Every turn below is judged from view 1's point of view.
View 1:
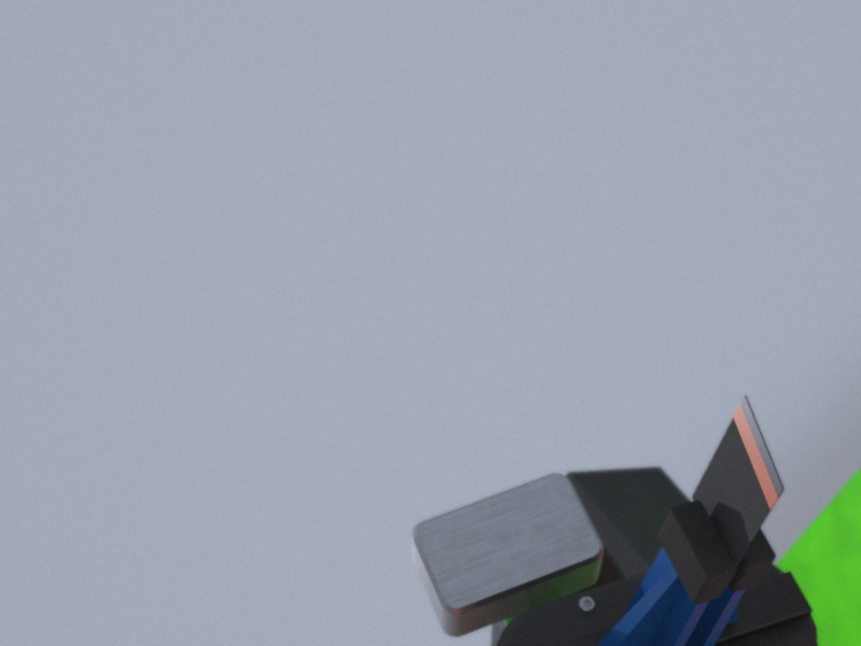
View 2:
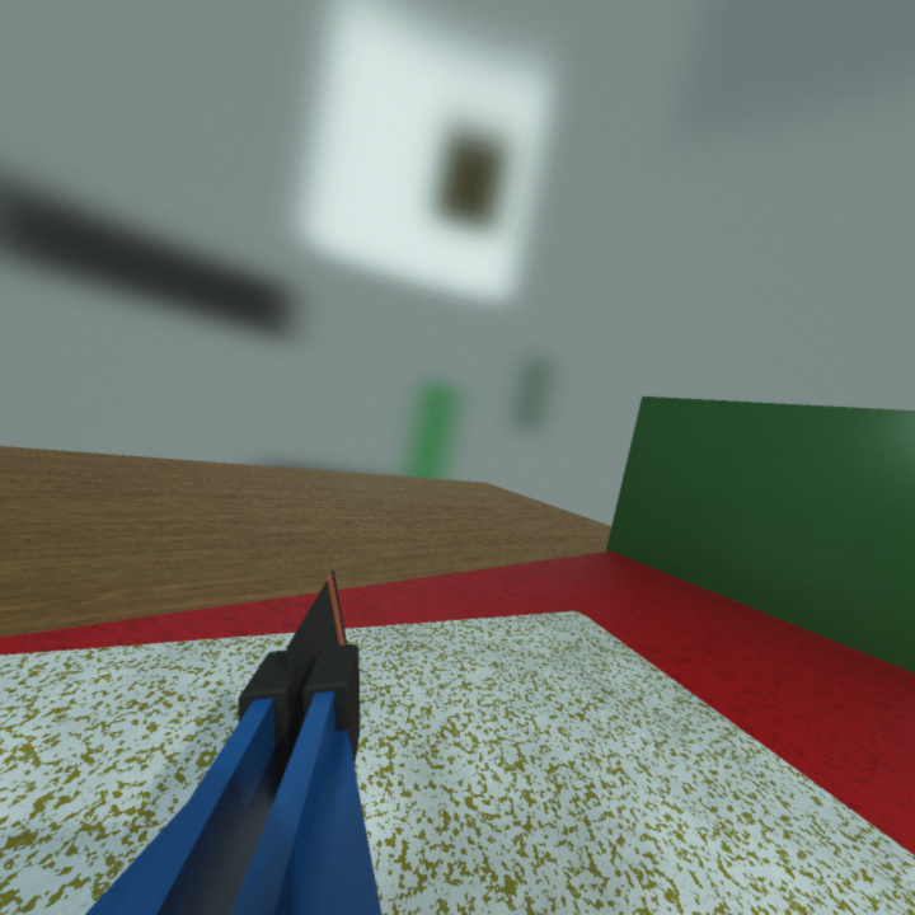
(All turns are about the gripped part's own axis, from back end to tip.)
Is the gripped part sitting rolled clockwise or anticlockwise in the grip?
clockwise
